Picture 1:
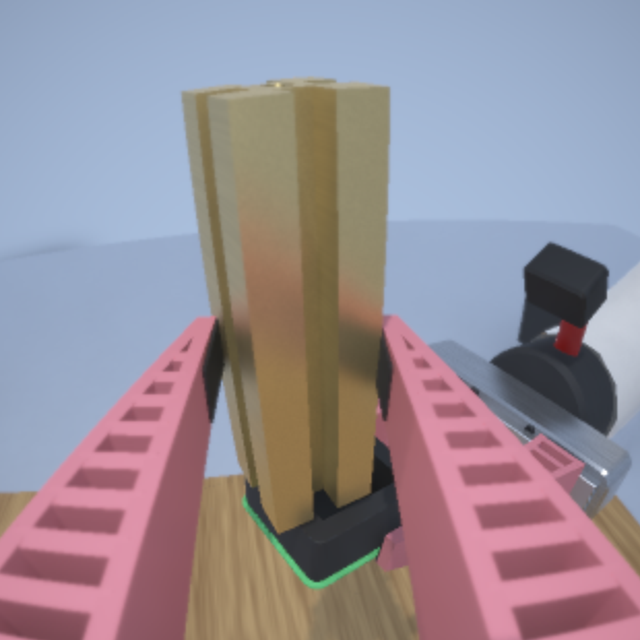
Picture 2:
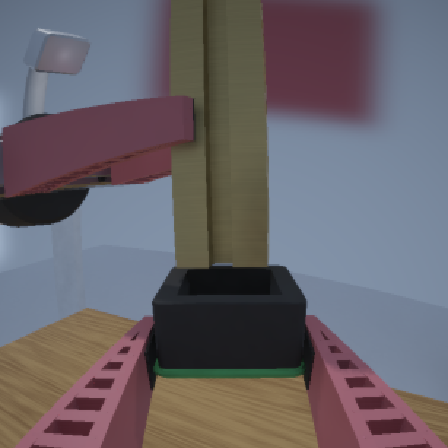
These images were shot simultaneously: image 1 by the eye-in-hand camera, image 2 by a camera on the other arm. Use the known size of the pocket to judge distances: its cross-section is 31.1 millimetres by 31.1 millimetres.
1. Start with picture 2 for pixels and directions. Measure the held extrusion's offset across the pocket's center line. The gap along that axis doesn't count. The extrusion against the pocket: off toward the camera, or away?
away

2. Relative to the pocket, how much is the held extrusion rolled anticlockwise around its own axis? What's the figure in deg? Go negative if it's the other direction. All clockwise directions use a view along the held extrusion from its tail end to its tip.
-7.3

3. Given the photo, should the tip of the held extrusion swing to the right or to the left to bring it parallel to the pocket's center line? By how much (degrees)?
Left, 1.1 deg

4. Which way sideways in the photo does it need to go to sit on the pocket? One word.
right

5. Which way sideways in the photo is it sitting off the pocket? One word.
left

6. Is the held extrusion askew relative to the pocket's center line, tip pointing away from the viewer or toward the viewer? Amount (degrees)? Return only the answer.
Toward, 5.4 deg

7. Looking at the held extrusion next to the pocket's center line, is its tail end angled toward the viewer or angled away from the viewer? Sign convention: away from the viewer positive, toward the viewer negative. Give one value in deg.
5.4

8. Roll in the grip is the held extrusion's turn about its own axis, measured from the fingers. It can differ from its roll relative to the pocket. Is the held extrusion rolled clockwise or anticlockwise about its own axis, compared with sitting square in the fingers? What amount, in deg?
Anticlockwise, 25.9 deg

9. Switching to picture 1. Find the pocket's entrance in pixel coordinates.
(333, 469)

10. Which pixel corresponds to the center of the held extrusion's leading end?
(302, 478)

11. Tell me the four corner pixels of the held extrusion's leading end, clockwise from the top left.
(238, 463), (322, 431), (370, 493), (278, 534)

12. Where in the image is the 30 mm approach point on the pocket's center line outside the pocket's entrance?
(340, 394)

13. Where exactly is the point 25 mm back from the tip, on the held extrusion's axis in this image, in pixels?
(297, 419)

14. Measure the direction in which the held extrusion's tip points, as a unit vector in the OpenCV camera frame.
[0.03, 0.79, 0.61]

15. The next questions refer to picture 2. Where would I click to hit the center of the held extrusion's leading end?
(227, 261)

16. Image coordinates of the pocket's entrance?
(229, 280)

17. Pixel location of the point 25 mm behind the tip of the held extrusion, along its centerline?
(225, 192)

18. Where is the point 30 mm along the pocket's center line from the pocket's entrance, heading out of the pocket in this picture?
(229, 189)

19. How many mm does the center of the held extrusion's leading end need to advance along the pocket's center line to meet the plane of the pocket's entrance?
4 mm

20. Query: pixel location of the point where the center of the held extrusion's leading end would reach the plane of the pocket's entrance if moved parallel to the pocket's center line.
(227, 270)

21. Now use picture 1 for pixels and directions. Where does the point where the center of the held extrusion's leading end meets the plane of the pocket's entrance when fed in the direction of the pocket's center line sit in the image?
(301, 486)

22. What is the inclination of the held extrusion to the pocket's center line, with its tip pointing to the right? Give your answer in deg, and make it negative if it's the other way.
3.5

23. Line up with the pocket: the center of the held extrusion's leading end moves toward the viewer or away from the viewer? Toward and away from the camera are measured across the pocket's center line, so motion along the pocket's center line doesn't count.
Away

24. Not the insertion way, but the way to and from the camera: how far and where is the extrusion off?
9 mm too close to the camera
